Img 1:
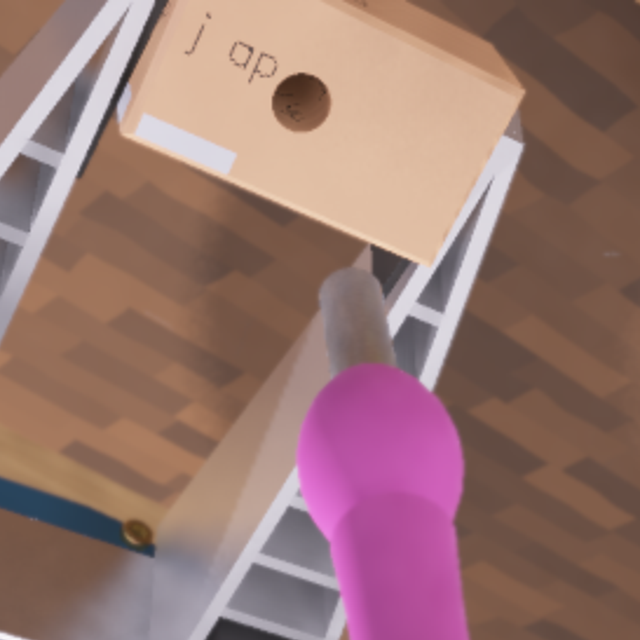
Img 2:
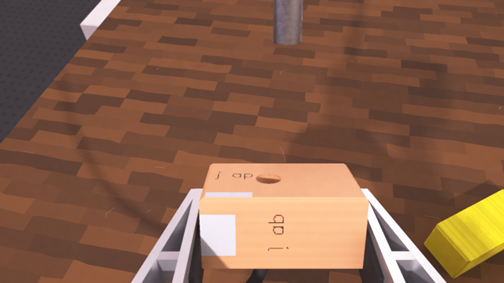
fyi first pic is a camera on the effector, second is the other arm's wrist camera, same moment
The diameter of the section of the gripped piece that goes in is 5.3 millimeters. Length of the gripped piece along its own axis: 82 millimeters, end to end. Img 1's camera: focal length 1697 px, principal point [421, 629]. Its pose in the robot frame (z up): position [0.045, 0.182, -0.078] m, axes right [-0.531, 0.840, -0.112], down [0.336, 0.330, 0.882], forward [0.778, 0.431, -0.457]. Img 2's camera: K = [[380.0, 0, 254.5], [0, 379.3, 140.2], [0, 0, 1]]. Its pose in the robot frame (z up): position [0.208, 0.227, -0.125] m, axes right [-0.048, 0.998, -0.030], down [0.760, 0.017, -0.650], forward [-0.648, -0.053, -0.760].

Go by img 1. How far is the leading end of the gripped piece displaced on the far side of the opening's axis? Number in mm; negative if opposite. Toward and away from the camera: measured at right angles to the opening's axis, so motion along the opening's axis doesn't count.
5.9

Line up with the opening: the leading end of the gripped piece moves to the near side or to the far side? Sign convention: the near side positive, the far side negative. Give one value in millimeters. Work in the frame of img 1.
5.9

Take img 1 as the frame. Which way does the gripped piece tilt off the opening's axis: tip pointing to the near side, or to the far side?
Near side

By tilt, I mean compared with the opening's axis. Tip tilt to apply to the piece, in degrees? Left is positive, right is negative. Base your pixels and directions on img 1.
+5.5°

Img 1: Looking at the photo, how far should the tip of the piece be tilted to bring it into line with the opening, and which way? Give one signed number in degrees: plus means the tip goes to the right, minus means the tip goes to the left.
-5.5°

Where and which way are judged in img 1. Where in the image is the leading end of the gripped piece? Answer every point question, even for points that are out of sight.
[350, 294]

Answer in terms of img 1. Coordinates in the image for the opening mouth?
[301, 103]

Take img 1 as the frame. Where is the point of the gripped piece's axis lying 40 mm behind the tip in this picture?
[404, 608]

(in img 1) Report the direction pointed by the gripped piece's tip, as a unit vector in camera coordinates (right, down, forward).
[-0.12, -0.66, 0.74]

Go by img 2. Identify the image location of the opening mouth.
[268, 178]

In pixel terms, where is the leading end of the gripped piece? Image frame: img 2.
[287, 42]

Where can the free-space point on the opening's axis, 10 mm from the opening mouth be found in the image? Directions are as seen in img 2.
[269, 135]

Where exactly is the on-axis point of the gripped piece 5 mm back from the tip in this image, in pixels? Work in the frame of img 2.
[287, 14]

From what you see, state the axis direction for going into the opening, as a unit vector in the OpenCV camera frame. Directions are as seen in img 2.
[0.00, 0.95, 0.30]

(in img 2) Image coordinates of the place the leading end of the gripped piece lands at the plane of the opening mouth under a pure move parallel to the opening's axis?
[283, 189]

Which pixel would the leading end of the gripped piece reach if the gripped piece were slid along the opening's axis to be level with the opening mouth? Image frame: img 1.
[304, 166]

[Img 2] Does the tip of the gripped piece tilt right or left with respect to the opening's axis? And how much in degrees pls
0.0 degrees
